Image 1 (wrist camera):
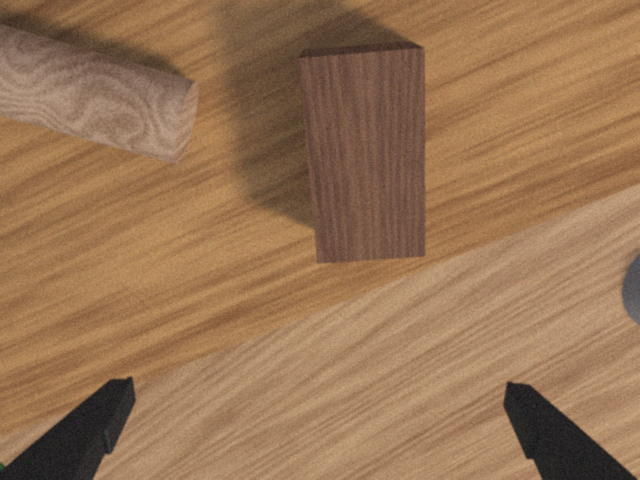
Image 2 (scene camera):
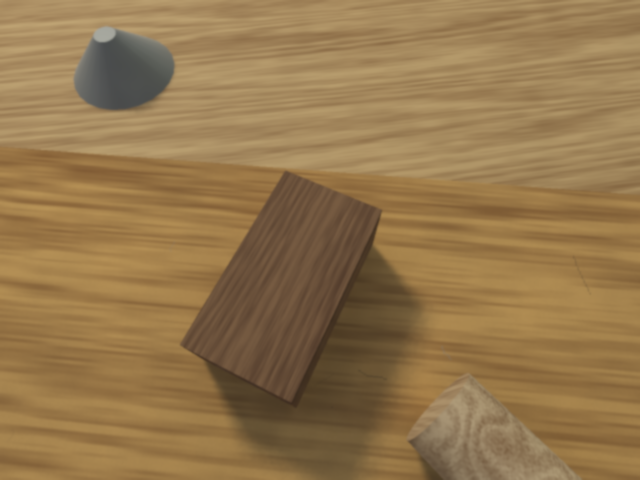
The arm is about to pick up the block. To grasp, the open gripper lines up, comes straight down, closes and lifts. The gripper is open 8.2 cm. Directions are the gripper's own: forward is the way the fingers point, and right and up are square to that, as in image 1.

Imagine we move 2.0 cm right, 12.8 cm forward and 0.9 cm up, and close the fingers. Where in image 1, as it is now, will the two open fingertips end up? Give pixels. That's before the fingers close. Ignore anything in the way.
(271, 178) and (463, 180)

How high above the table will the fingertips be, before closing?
2.8 cm

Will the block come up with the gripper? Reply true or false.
true
